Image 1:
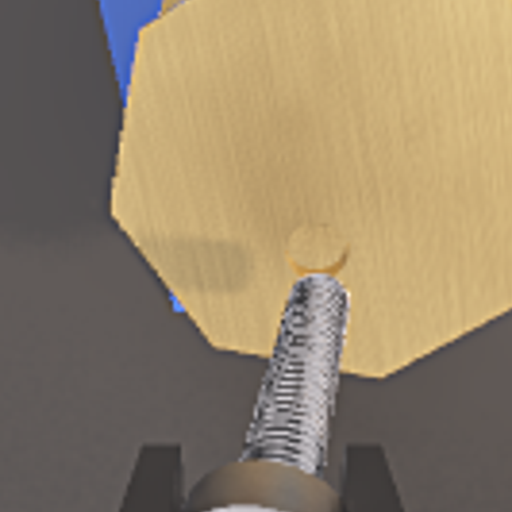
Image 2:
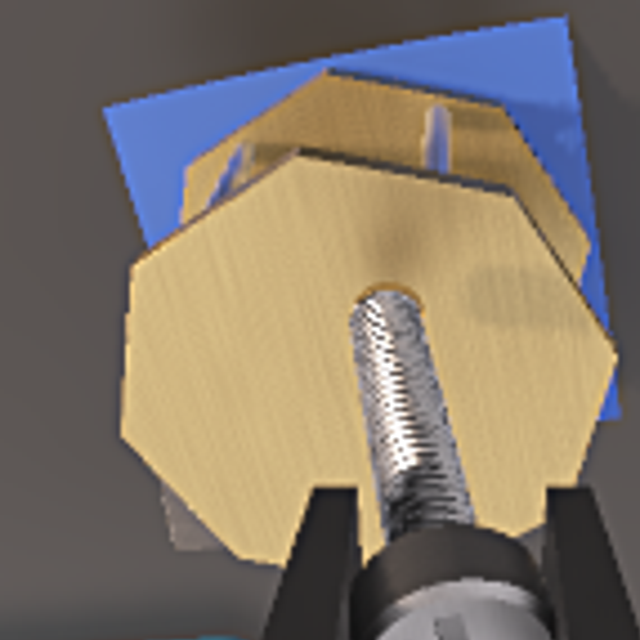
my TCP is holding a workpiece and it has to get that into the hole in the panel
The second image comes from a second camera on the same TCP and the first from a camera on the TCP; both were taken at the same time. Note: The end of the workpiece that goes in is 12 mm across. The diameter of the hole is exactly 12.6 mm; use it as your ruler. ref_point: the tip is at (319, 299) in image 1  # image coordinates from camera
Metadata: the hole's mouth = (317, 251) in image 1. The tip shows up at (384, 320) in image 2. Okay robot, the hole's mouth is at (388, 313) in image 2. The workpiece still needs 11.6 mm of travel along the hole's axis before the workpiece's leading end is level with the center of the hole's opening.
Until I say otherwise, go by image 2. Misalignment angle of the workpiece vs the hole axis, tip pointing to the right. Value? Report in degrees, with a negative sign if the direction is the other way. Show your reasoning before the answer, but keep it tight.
Tip at (384, 320)
50 mm back along its center line: (424, 505)
If it were straight, that would be at (365, 510)
The difference has a component of 58.4 px to the right
At about 7.88 px/mm, that's 58.4 / 7.88 = 7.4 mm
Its rear end leans asin(7.4 / 50) = 9° that way, so its tip points to the left
=> -9

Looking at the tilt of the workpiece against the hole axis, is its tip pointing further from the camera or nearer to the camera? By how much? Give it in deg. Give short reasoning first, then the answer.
If it were straight, the workpiece would be seen about 29° from end-on
It's seen about 28° from end-on
Its rear end leans 29 - 28 = 1° nearer to the camera, so its tip points further from the camera
=> further, 1°

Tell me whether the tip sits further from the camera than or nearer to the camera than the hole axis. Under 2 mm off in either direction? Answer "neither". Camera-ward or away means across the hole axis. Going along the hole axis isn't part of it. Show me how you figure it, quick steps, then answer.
Image 2: tip at (384, 320), hole at (388, 313)
Image 1: tip at (319, 299), hole at (317, 251)
Let g be the gap along the axis, d the offset away from image 2's camera, and s the offset to the right in image 2
s ≈ -0.5 mm
In image 2 it looks 1.2 mm out along the axis: 0.48 g + 0.88 d = 1.2
In image 1 it looks 9.1 mm out along the axis: 0.39 g - 0.89 d - 0.24 s = 9.1
Solving: g = 11.6 mm, d = -5.0 mm
=> nearer
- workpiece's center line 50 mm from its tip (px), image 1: (285, 450)
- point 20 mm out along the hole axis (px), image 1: (323, 295)
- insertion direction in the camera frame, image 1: [0.00, -0.54, 0.84]
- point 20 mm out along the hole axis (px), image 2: (382, 373)
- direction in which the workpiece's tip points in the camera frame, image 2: [-0.15, -0.56, 0.81]
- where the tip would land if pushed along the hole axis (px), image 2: (388, 288)
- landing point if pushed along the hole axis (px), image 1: (316, 274)

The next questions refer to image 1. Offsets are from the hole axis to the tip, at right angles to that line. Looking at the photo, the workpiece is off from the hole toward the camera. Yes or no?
No

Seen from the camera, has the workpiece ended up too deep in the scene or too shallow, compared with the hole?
Too deep
